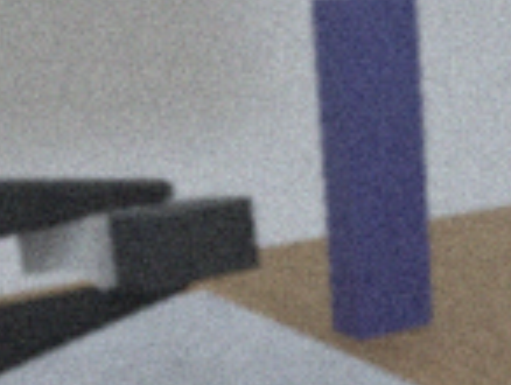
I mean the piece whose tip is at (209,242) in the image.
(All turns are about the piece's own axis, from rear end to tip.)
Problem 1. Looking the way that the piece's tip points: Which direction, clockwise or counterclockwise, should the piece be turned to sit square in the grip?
clockwise
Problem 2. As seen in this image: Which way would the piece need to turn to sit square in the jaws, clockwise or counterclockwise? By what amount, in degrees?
counterclockwise, 7 degrees
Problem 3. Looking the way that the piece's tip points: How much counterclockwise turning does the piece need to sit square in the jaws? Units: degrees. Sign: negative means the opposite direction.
-7
